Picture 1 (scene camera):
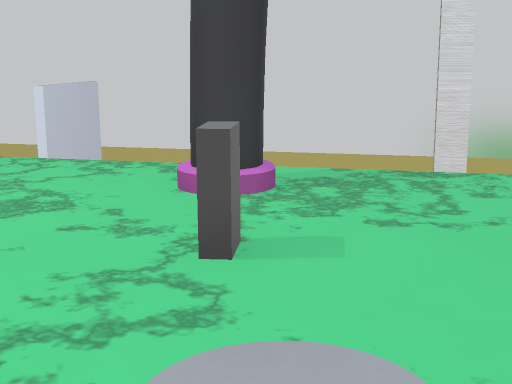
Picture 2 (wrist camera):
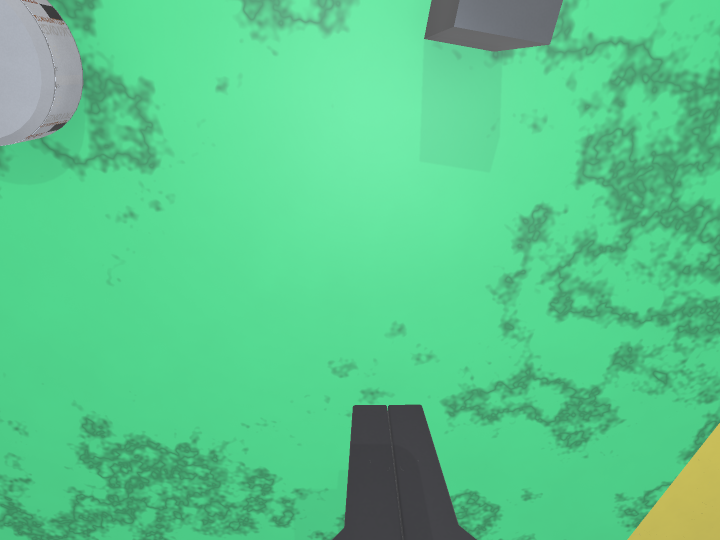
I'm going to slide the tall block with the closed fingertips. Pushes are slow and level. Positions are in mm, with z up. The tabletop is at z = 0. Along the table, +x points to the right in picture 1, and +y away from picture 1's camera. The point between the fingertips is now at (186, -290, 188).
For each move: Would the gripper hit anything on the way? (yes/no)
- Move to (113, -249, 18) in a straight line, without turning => no
